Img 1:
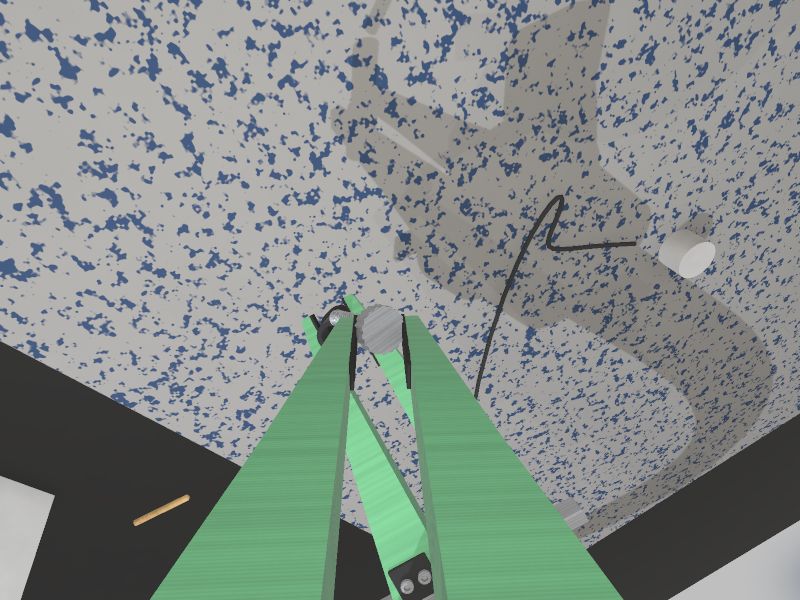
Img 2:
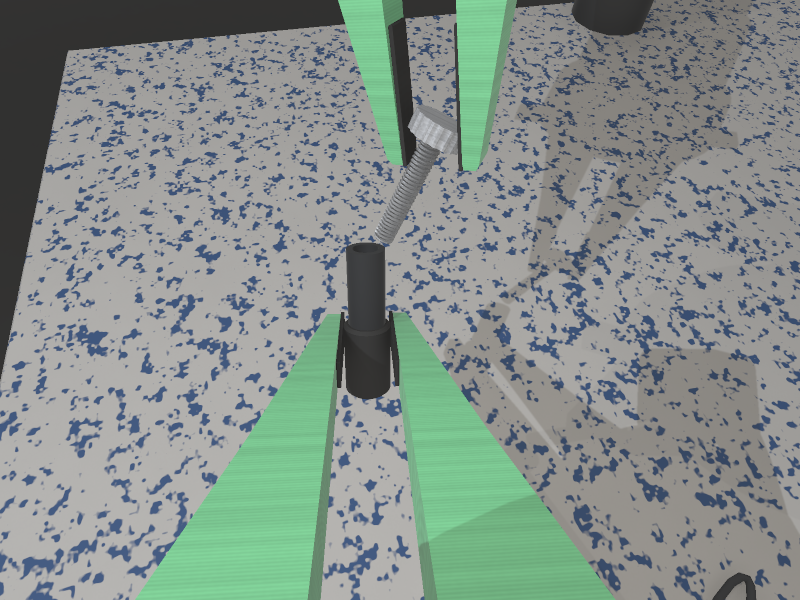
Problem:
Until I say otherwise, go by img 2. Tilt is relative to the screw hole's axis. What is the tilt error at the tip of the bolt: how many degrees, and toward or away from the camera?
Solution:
13° away from the camera
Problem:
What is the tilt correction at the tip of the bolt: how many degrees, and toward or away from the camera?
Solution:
13° toward the camera
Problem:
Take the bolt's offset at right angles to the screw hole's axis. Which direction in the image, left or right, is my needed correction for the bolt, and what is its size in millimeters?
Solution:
Left, 4.8 mm
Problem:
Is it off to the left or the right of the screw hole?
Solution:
right
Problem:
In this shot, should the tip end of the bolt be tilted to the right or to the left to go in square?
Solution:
It should be tilted to the right.
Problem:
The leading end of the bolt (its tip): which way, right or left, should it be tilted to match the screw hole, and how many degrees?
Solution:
Right, 24°
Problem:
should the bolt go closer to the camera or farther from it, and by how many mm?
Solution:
closer to the camera, 5.0 mm
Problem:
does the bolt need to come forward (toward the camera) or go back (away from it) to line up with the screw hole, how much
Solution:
forward, 5.0 mm
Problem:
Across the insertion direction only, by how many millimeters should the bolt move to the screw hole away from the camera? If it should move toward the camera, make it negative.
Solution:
-5.0 mm
